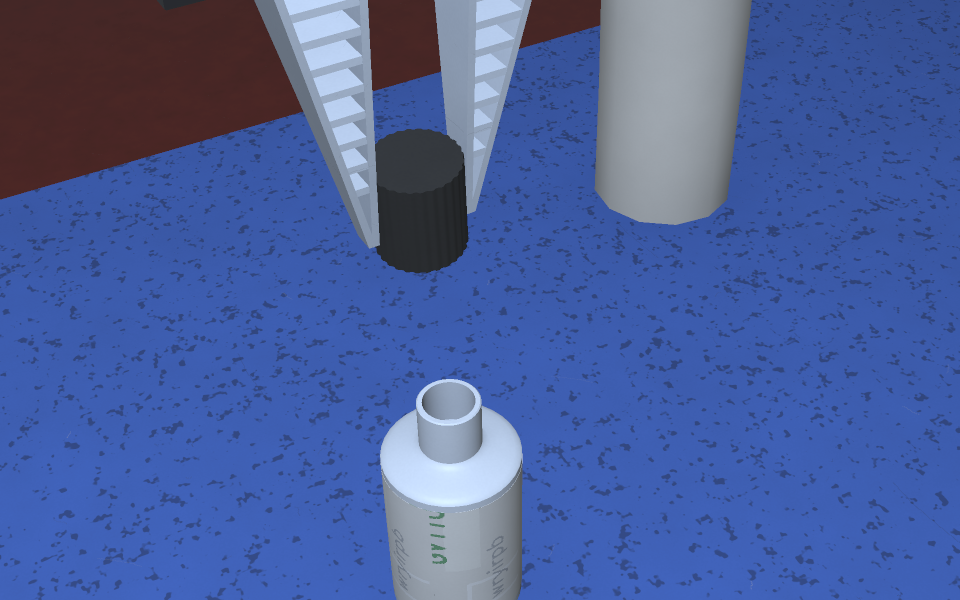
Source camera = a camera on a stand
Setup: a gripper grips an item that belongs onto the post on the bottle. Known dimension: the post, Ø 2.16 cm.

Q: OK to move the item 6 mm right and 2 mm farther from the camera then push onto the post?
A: No. Tilt the item's upper end 6° farther from the camera, pivoting on its leading end. Then make that move, and slide it straight on.
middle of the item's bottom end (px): (421, 239)
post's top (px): (448, 401)
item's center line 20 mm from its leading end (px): (417, 188)
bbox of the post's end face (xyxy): [417, 379, 480, 423]
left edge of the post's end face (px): (417, 402)
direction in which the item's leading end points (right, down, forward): [0.03, 0.68, 0.73]
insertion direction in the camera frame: [0.02, 0.76, 0.65]
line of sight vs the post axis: 45°
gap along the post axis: 69 mm
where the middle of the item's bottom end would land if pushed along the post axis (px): (431, 406)
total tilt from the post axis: 7°
